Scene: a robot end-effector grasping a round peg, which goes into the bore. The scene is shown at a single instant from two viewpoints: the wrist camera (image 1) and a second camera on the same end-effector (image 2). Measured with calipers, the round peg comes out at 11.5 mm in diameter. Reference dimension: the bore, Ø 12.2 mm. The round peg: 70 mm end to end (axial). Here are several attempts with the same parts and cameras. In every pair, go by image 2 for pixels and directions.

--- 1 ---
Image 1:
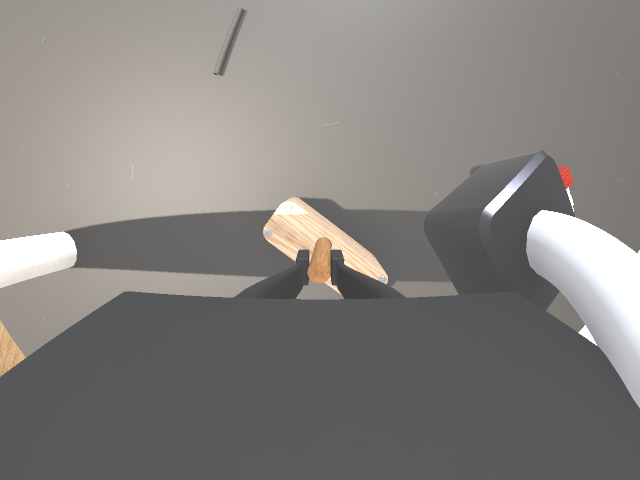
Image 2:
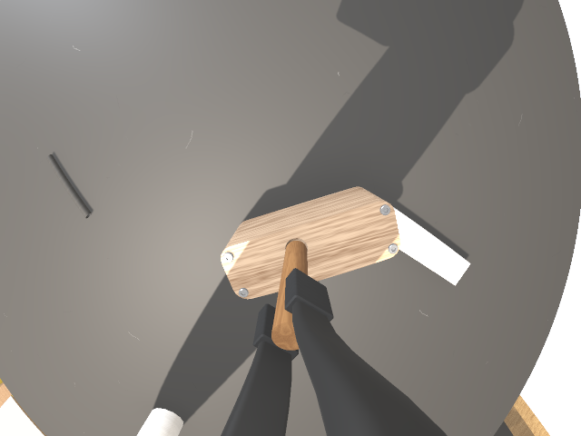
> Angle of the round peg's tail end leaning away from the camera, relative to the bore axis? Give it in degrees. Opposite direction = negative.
1
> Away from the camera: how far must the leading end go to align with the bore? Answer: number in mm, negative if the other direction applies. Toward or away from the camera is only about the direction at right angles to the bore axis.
-0.3
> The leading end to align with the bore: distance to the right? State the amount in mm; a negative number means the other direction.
0.1
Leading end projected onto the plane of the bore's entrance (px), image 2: [296, 249]
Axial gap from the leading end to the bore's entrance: 2.0 mm

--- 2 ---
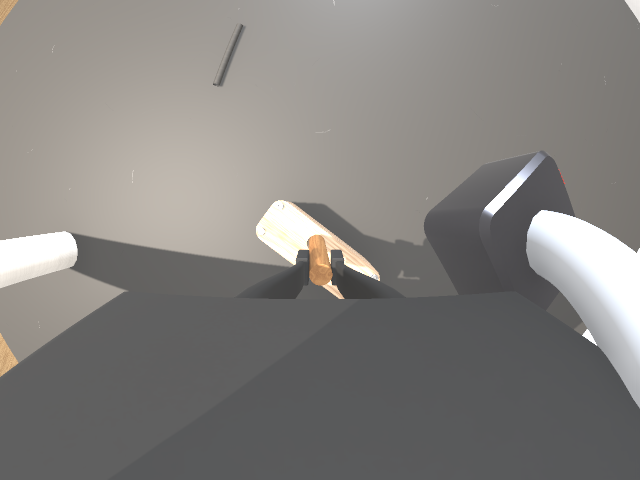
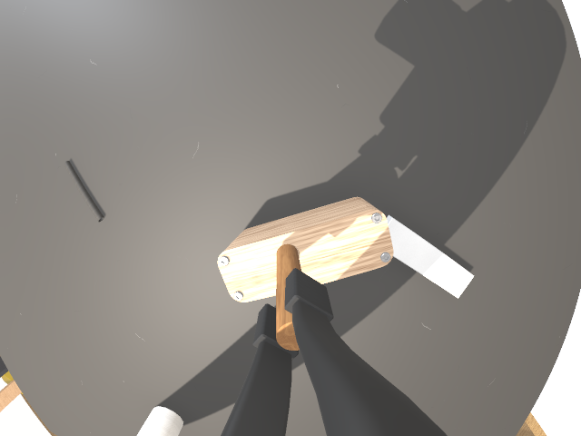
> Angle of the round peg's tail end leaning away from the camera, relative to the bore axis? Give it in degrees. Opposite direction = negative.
1
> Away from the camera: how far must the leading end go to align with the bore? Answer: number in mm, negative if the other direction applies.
2.0
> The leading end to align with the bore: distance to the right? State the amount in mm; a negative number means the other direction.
1.0
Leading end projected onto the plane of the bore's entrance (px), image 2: [288, 251]
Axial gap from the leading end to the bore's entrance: 5.5 mm

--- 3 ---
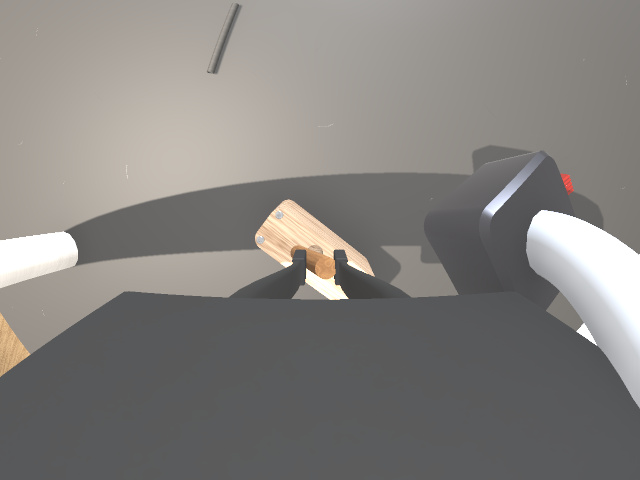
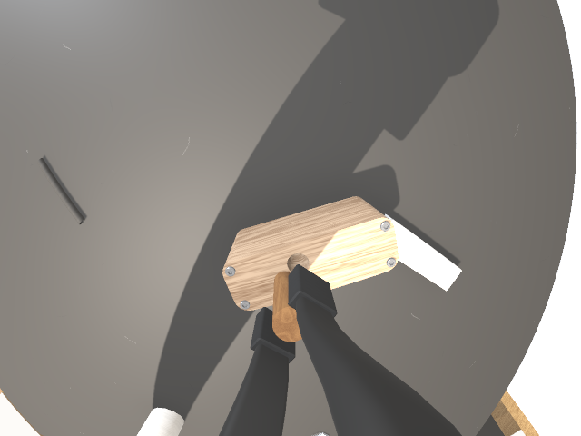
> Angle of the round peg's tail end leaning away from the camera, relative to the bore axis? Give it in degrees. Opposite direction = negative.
-19
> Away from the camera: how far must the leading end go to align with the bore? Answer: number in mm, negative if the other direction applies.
-8.3
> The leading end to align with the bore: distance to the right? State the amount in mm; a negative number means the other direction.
8.4
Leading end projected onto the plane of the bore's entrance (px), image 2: [284, 278]
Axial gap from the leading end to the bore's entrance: 3.8 mm

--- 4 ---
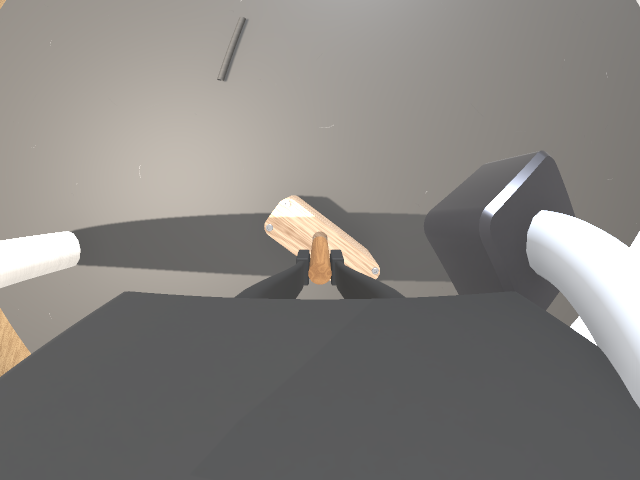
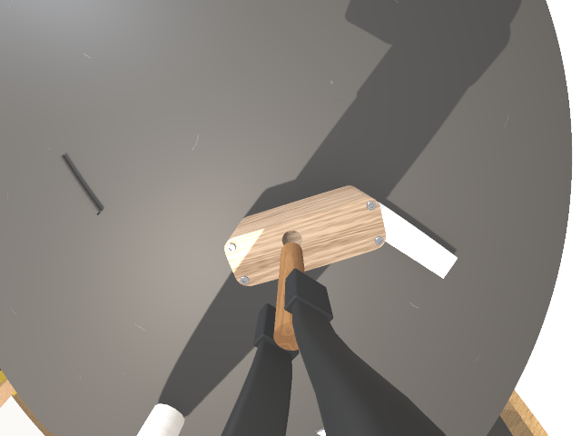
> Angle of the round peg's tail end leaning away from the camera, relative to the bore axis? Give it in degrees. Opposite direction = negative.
0
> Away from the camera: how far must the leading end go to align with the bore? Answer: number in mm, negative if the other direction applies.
0.1
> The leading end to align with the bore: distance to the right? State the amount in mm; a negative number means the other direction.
0.3
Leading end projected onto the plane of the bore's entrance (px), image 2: [291, 239]
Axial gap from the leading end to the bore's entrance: 20.7 mm
